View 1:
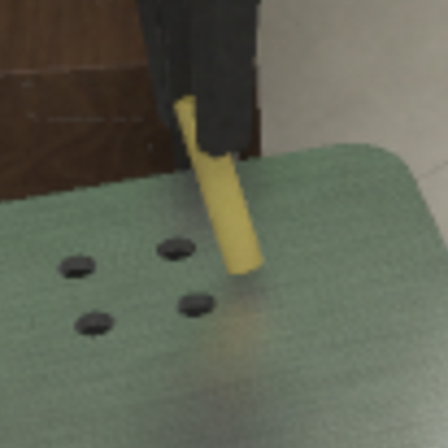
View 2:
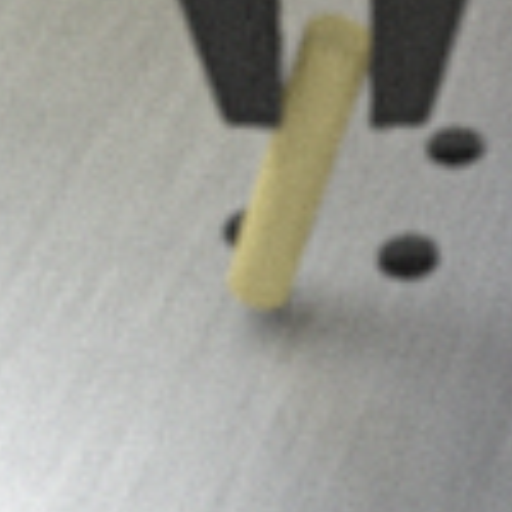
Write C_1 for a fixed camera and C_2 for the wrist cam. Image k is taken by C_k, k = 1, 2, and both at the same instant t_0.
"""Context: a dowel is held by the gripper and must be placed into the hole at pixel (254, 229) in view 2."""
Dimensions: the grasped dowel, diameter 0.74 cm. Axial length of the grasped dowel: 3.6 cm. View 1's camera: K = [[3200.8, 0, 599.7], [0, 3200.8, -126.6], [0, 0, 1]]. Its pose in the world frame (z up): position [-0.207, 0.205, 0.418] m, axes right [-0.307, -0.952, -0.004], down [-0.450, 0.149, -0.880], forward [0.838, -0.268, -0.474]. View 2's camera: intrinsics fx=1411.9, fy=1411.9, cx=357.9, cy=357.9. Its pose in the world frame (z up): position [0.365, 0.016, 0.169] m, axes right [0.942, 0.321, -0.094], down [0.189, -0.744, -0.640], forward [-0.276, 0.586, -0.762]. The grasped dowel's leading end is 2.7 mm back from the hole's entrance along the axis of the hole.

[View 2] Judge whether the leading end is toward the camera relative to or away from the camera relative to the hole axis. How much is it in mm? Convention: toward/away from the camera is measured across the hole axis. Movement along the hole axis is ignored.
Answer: 12.4 mm toward
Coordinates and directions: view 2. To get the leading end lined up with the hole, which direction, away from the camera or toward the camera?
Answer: Away
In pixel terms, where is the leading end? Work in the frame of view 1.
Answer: (245, 267)
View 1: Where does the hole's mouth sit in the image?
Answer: (195, 304)
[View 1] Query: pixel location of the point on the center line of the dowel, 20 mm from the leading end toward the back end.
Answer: (216, 174)
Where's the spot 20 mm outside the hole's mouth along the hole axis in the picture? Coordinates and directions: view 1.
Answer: (189, 219)
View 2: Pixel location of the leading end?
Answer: (258, 287)
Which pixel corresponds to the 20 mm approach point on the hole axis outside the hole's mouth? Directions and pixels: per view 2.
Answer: (227, 102)
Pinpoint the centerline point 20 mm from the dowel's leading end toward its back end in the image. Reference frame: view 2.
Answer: (301, 156)
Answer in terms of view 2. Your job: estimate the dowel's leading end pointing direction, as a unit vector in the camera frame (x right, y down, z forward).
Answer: [-0.28, 0.66, 0.70]
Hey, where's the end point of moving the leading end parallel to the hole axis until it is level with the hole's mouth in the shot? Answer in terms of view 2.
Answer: (261, 303)
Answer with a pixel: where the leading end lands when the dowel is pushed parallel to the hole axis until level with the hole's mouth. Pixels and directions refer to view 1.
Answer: (246, 279)
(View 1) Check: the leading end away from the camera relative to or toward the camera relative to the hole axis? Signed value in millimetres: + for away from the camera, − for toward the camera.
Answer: 7.1
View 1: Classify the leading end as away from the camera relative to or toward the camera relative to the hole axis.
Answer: Away
